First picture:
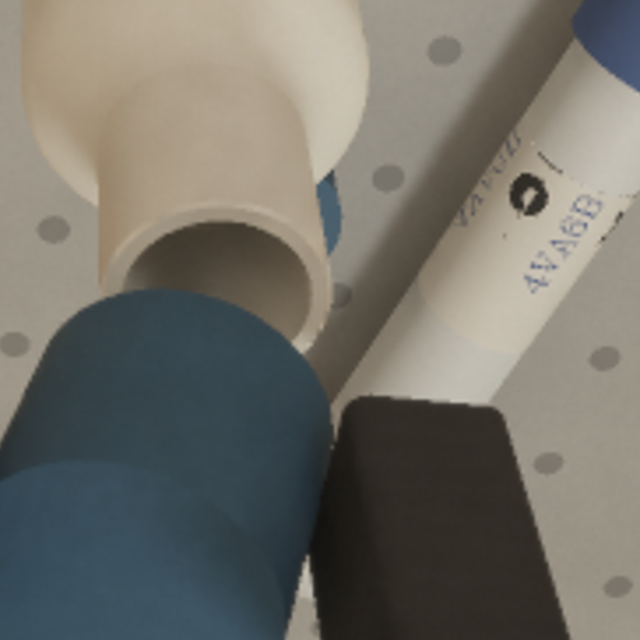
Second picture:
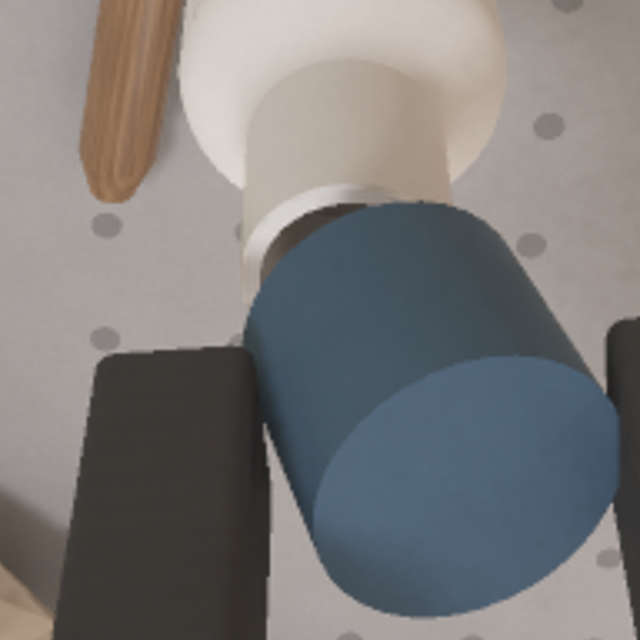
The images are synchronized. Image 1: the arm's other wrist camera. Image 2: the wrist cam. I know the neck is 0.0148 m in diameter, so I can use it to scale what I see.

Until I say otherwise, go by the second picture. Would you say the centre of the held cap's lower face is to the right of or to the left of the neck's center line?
right

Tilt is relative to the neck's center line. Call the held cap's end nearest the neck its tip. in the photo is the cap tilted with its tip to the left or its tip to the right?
left

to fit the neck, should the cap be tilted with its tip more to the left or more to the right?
right

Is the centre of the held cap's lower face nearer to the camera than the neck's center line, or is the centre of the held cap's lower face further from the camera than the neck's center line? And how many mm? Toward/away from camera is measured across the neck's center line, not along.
nearer, 2.5 mm

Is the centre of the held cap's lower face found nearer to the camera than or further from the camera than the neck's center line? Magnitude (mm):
nearer, 2.5 mm

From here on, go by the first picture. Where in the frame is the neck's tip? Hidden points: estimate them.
[216, 299]

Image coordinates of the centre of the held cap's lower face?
[183, 414]

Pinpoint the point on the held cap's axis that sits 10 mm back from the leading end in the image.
[143, 523]

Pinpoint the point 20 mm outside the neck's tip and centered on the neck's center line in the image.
[237, 523]

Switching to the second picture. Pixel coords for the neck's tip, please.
[350, 278]

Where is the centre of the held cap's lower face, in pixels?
[384, 323]

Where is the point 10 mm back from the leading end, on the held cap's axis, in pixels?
[435, 422]

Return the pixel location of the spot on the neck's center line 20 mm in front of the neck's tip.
[357, 482]

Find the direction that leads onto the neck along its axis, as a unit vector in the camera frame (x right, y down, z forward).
[-0.06, -0.51, 0.86]

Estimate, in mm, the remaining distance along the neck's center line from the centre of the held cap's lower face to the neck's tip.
8.4 mm

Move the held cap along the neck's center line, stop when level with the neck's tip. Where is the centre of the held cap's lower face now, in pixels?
[379, 245]

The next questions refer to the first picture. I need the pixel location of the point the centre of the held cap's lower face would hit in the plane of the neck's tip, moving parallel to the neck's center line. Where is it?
[177, 327]

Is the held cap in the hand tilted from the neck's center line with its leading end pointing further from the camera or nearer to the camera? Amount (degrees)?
further, 3.9°
